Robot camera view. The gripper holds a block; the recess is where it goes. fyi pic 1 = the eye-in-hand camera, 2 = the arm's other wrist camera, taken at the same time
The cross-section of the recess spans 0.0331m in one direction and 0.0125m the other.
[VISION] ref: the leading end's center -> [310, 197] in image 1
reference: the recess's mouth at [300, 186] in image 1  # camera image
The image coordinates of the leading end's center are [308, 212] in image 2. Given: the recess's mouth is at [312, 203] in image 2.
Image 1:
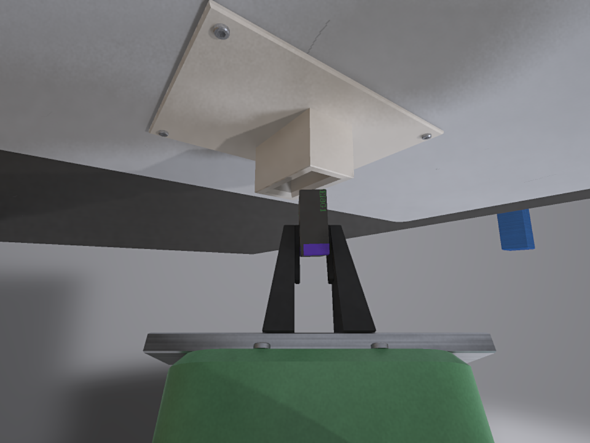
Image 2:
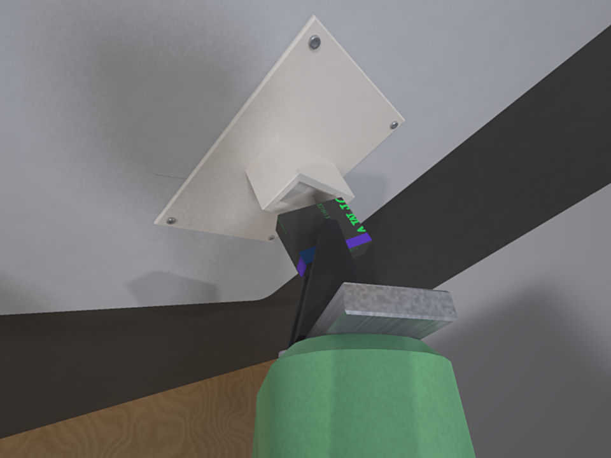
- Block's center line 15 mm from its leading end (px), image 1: [311, 231]
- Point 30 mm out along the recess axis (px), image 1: [300, 250]
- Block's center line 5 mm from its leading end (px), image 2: [313, 221]
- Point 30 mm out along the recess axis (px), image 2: [341, 256]
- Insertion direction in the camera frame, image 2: [-0.40, -0.79, 0.46]
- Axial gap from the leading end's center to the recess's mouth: 7.5 mm
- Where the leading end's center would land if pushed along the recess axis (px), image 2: [301, 199]
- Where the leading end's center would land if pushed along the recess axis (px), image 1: [310, 181]

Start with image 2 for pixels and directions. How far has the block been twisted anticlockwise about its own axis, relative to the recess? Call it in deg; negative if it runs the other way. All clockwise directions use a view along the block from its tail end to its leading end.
36

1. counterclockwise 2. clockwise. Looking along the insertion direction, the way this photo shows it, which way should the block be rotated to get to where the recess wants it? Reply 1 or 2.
2

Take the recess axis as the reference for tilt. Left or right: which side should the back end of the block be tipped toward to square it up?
Left

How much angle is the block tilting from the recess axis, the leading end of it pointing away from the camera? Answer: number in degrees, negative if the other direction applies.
0

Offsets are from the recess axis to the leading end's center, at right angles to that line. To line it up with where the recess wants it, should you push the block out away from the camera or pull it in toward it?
Push out

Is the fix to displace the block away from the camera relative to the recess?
Yes
